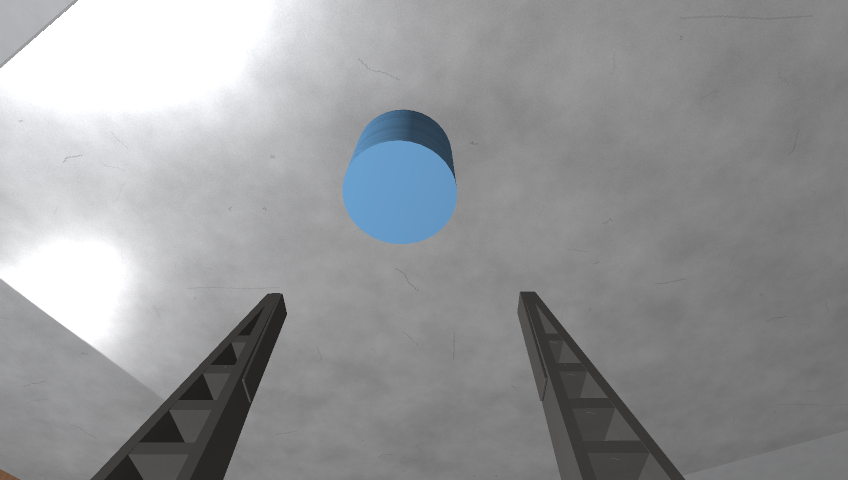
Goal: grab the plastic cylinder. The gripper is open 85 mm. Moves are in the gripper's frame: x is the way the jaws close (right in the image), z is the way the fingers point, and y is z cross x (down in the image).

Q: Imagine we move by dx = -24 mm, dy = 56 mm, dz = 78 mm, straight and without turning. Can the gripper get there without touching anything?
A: Yes
